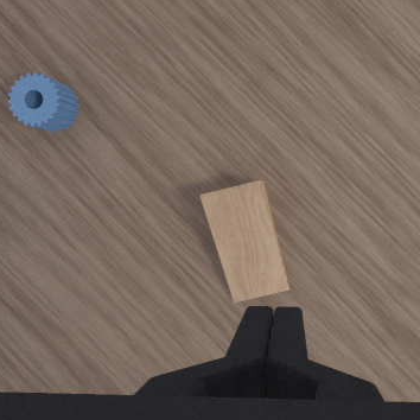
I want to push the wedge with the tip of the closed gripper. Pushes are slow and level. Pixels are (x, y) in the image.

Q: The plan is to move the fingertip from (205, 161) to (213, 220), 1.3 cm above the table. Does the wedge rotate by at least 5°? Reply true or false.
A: true
